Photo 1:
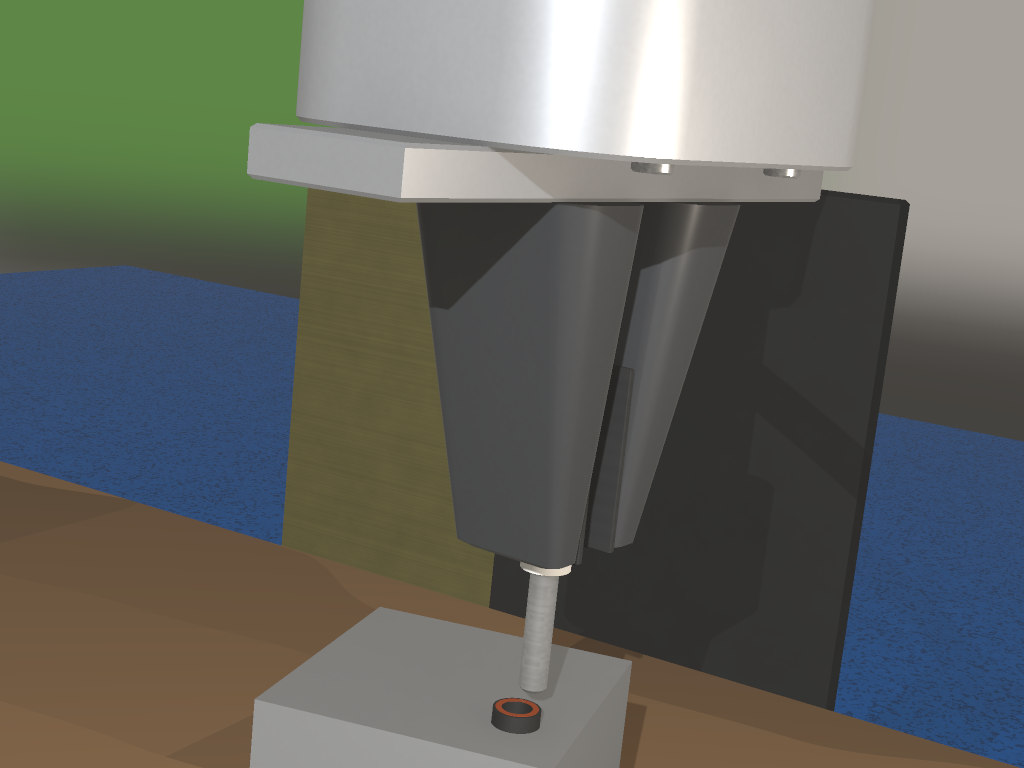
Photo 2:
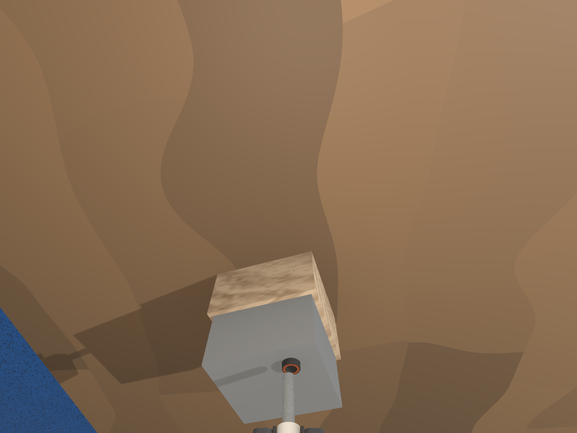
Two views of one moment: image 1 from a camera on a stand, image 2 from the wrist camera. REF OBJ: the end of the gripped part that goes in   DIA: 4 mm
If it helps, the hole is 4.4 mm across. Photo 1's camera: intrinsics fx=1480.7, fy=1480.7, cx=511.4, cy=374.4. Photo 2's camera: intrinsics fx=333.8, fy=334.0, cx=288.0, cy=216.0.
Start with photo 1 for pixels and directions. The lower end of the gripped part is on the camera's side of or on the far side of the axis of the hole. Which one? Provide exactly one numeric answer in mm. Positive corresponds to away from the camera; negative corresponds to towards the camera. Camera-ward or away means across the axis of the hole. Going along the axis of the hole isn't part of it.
0.0
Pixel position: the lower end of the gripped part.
[532, 689]
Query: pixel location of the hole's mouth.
[517, 707]
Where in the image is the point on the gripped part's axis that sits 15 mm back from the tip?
[543, 588]
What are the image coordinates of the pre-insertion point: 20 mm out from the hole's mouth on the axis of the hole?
[531, 572]
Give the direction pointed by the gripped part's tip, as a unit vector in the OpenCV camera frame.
[-0.10, 0.98, 0.19]
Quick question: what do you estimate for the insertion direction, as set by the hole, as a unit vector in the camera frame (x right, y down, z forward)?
[-0.10, 0.98, 0.19]
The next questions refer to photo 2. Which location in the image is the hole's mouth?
[291, 369]
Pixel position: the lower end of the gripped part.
[288, 374]
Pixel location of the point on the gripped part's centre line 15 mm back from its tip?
[288, 417]
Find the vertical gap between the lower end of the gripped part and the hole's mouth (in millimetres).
3.0 mm
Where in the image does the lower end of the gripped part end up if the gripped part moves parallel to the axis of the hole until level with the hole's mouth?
[288, 366]
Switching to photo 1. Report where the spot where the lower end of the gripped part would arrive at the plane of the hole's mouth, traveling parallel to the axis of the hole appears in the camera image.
[530, 709]
